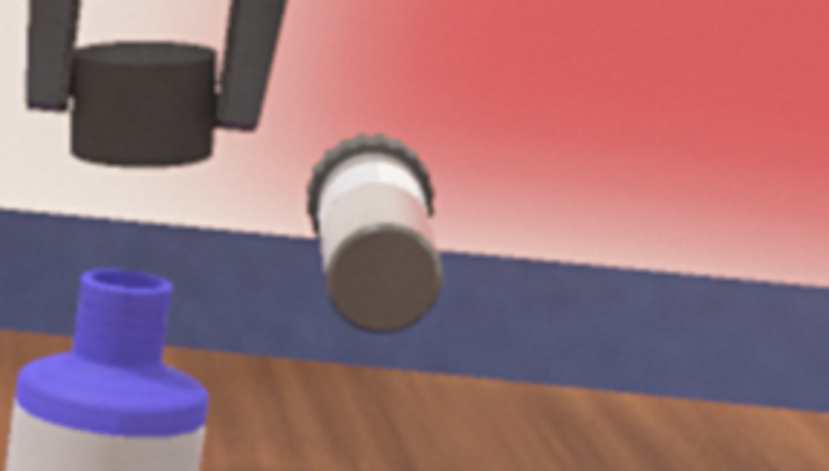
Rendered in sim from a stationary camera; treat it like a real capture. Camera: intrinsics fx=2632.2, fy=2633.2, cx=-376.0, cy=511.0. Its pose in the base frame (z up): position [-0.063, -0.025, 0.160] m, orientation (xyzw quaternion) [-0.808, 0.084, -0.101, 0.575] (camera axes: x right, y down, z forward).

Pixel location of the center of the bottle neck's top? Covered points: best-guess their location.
[127, 280]

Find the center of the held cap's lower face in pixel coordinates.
[141, 154]

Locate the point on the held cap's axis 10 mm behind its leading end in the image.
[144, 74]

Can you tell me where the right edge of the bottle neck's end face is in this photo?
[172, 285]

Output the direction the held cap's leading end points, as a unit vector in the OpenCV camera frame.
[0.03, 0.94, 0.33]

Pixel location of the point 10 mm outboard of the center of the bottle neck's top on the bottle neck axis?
[137, 200]

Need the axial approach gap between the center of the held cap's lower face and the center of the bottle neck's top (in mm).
14

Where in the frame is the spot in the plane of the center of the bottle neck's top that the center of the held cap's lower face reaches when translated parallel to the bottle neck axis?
[127, 261]

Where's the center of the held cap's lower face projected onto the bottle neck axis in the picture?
[141, 170]

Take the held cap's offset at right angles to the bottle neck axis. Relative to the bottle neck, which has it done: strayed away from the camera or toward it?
away

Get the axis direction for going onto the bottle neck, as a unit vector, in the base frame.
[0.00, 0.00, -1.00]

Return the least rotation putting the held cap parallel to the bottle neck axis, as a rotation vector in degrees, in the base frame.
[1, 5, 0]

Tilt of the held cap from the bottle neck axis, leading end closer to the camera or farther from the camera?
farther

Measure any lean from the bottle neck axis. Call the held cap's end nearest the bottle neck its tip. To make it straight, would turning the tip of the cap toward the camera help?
Yes

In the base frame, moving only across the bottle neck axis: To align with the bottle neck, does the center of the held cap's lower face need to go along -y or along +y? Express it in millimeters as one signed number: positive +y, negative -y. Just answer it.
-10

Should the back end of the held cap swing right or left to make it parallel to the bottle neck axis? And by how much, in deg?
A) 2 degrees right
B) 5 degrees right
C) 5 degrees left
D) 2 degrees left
B

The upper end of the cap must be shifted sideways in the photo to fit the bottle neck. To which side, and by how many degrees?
Right, 5°
